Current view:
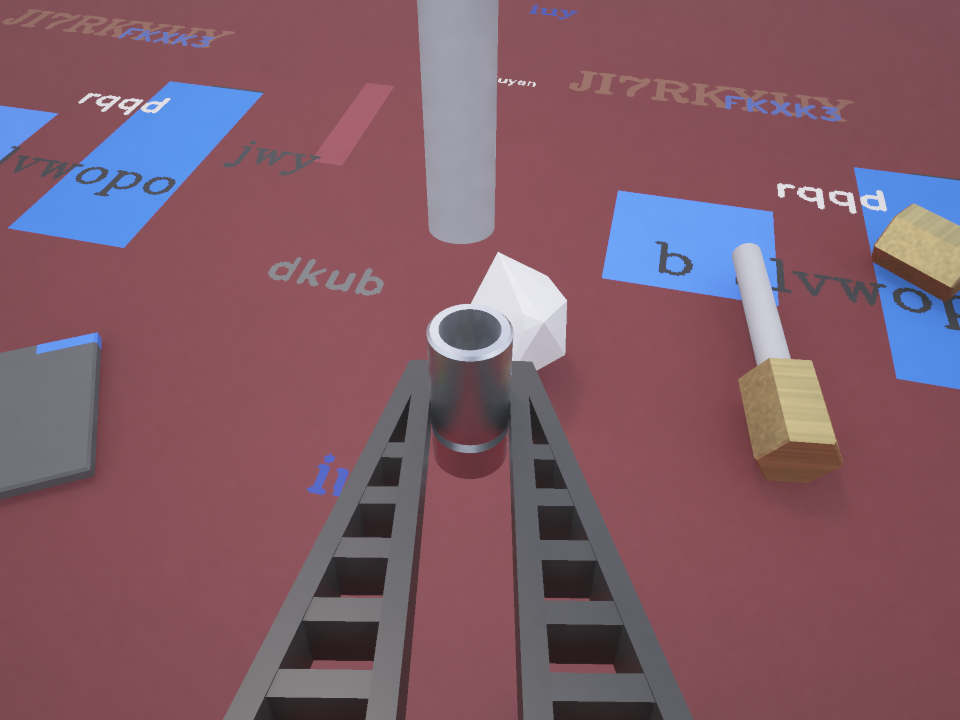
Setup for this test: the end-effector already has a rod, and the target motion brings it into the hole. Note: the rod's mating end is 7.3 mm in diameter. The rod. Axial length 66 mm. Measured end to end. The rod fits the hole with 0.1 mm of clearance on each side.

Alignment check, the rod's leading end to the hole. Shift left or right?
right
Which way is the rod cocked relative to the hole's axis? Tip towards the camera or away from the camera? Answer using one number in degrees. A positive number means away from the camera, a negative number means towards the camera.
-3
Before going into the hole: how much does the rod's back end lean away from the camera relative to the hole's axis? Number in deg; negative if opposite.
3
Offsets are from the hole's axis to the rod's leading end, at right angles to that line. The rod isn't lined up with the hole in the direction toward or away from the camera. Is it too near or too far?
Too far
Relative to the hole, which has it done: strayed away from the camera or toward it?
away
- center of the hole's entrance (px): [470, 329]
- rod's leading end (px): [461, 226]
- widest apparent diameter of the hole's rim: 63 px
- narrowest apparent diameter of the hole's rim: 41 px
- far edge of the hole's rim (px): [469, 309]
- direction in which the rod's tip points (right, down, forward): [0.00, 0.76, 0.65]
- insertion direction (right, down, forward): [-0.01, 0.73, 0.68]
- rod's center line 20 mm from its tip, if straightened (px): [459, 39]
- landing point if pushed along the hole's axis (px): [462, 309]
